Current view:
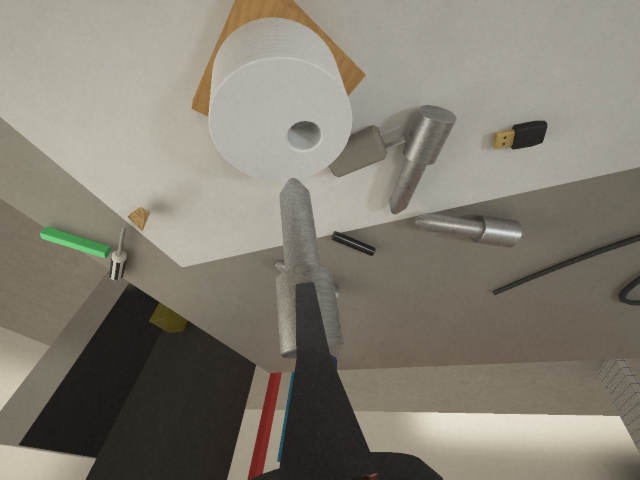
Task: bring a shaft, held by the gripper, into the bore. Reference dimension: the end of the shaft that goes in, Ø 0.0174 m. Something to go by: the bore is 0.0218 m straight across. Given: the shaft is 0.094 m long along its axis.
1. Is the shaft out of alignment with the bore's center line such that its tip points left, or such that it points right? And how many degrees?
1° right
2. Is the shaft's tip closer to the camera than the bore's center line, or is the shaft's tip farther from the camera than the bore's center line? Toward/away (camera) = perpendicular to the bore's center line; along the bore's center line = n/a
farther
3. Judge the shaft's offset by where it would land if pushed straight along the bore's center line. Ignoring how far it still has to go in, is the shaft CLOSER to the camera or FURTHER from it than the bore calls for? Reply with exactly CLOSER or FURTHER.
FURTHER
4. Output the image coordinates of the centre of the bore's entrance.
(304, 137)
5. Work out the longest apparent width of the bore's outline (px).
34
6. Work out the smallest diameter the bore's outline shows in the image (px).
28
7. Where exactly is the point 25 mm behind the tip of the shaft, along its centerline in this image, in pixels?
(297, 217)
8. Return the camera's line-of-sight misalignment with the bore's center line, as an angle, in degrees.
39
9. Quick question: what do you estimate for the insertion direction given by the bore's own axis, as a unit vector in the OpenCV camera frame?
[-0.15, -0.85, 0.51]
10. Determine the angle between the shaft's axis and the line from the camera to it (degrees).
48
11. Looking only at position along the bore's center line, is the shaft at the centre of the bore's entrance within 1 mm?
no
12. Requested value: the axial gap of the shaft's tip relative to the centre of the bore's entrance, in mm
33.8
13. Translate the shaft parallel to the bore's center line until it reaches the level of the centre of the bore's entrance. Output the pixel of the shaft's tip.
(287, 143)
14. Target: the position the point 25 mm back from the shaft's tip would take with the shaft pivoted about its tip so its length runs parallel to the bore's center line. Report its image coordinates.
(297, 216)
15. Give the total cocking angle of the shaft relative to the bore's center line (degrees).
1
